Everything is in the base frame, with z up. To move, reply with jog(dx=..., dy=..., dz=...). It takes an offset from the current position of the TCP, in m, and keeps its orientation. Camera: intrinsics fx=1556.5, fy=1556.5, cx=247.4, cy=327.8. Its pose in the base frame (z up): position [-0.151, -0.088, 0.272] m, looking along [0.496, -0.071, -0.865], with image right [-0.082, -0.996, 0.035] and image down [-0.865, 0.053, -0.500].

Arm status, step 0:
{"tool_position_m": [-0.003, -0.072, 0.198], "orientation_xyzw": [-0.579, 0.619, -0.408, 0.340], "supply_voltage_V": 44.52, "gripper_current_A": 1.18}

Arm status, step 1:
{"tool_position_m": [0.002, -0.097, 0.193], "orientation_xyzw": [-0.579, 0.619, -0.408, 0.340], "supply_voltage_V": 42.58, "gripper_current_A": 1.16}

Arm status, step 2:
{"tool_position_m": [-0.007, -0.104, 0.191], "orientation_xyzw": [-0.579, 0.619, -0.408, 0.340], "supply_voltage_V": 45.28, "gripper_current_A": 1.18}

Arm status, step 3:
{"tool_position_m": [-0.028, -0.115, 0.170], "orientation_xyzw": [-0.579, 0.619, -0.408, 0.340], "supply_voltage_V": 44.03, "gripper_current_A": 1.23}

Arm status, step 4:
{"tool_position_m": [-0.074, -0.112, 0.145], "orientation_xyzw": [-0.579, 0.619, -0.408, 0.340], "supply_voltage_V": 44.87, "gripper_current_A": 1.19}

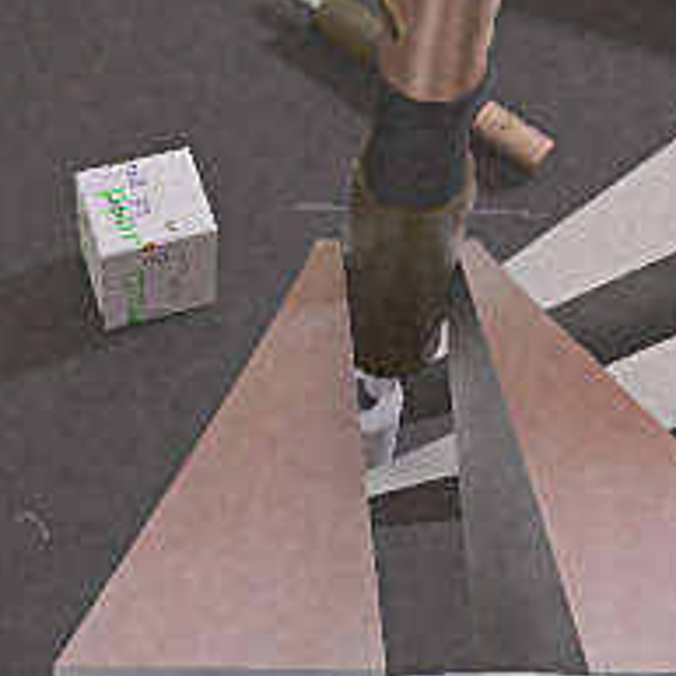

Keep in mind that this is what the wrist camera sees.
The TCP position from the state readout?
[-0.074, -0.112, 0.145]

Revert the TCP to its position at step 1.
jog(dx=0.076, dy=0.015, dz=0.048)

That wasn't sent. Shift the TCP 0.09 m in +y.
jog(dx=0.000, dy=0.090, dz=0.000)

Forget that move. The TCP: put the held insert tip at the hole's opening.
jog(dx=0.002, dy=0.001, dz=-0.006)
